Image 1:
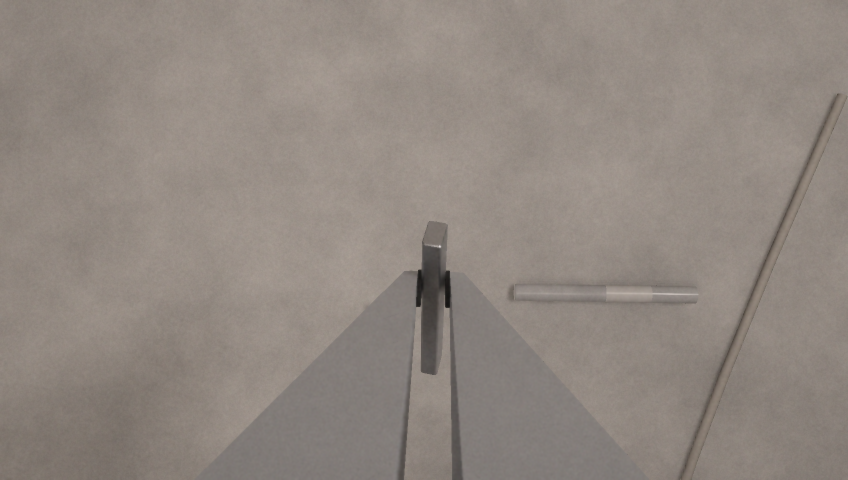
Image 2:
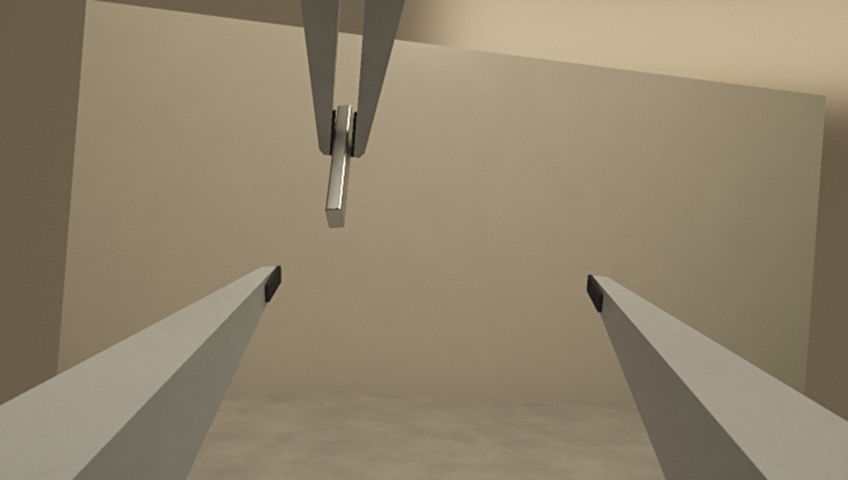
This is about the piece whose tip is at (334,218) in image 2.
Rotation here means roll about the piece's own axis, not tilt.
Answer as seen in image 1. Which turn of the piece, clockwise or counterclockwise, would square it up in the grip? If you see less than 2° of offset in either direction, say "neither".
Counterclockwise

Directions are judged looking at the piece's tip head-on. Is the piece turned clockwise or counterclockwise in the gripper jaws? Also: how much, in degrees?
Counterclockwise, 11°

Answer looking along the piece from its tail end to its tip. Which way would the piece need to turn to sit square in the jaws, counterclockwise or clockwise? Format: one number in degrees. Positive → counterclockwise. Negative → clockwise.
11

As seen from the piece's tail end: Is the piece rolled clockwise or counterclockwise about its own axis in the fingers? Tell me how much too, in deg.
Clockwise, 11°

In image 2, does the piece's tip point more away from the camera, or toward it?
Toward
